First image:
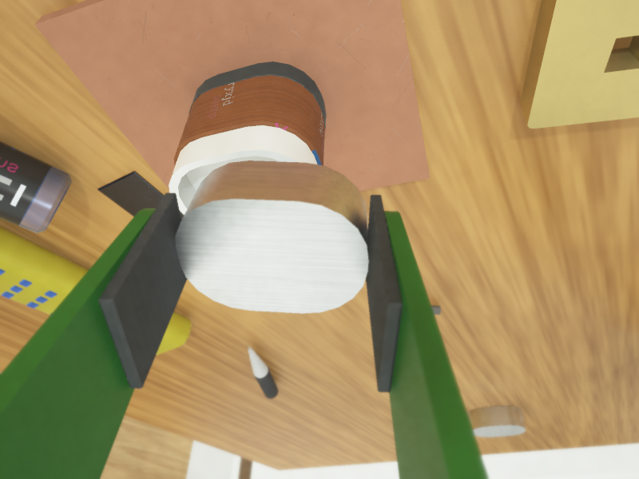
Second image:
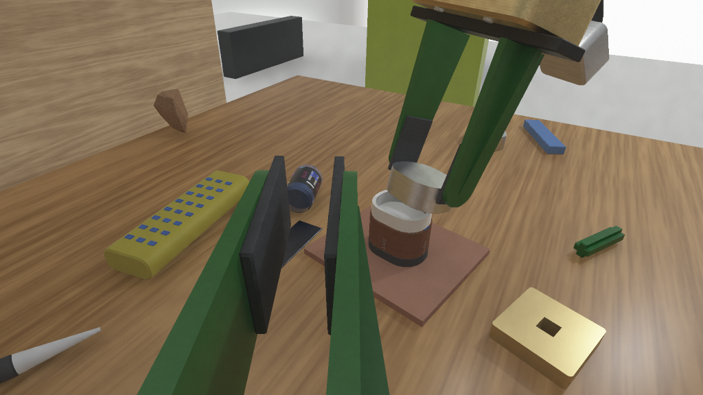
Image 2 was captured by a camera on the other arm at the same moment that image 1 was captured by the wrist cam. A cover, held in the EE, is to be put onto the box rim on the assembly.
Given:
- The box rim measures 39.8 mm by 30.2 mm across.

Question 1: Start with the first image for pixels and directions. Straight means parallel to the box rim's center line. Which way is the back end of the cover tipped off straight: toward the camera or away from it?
The back end is tipped toward the camera.
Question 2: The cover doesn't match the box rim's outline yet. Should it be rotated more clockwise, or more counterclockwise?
It should be rotated more counterclockwise.
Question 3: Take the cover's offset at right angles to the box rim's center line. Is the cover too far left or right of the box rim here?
right
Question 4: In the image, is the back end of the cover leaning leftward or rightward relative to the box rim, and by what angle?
Leftward, 5°
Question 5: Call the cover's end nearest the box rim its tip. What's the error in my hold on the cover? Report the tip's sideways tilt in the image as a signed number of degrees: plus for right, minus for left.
5°
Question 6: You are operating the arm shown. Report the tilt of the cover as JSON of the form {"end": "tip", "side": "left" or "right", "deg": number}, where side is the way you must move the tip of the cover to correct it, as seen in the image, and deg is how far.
{"end": "tip", "side": "left", "deg": 5}
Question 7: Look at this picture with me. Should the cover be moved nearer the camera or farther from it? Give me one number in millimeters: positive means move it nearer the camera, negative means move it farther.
-5.1 mm
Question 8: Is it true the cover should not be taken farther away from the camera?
No
